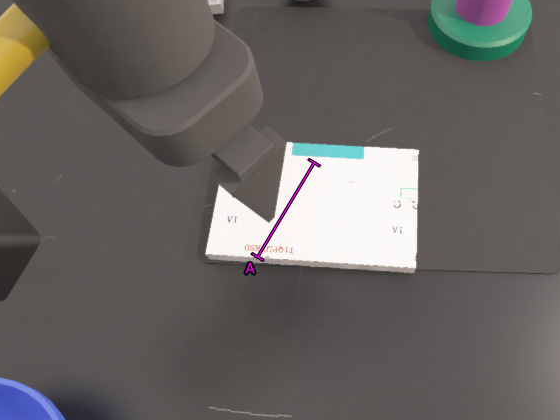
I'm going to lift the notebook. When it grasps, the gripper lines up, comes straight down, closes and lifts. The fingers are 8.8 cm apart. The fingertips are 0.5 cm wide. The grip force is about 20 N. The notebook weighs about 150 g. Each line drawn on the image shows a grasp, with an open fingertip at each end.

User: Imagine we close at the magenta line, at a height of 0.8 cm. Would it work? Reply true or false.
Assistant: false
